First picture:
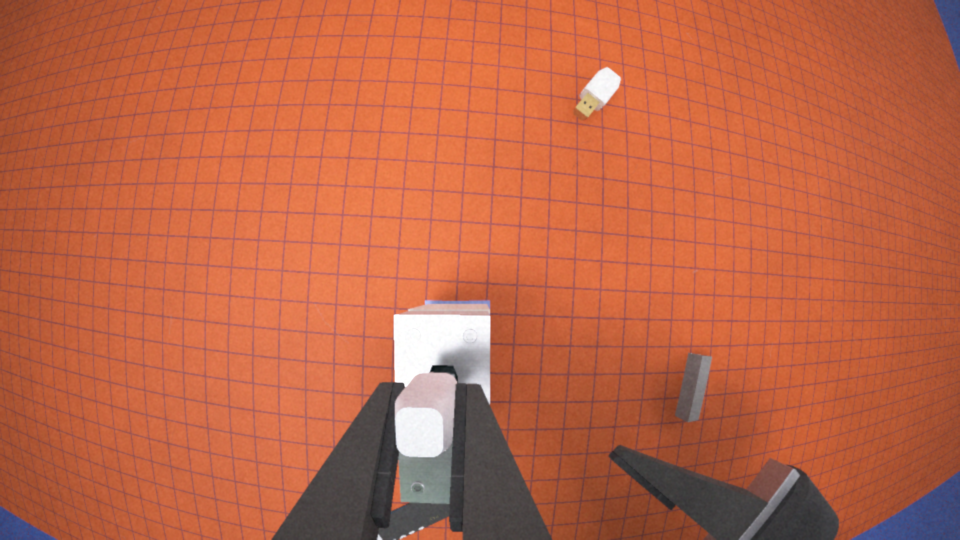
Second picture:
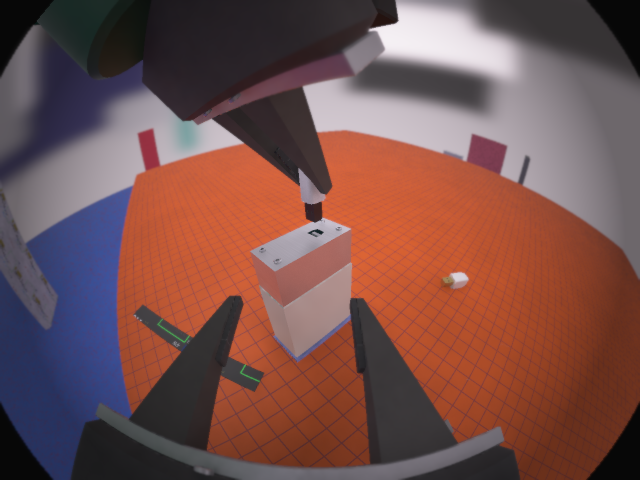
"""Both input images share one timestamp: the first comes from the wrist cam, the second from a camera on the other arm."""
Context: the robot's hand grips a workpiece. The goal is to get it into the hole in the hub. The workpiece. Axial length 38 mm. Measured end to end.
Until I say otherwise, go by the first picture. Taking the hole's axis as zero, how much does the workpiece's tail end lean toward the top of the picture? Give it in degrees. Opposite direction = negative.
0.0

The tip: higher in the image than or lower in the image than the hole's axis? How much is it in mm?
Lower, 0.1 mm

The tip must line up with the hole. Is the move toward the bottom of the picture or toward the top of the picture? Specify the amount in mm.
Up, 0.1 mm
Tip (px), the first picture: (439, 386)
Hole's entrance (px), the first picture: (442, 378)
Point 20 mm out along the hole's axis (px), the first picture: (435, 395)
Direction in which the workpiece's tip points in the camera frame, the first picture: [0.00, 0.05, 1.00]
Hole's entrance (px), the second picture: (316, 232)
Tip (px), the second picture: (315, 219)
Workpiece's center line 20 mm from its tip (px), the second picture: (312, 186)
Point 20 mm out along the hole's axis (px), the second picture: (313, 202)
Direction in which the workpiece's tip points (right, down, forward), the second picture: [0.06, 0.86, 0.51]
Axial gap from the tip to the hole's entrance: 9.3 mm
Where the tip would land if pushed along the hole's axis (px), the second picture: (316, 232)
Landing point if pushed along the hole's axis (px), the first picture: (442, 378)

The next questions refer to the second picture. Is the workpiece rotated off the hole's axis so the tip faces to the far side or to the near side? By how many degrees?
0.0 deg

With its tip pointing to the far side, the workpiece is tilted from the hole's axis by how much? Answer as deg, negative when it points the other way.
0.0
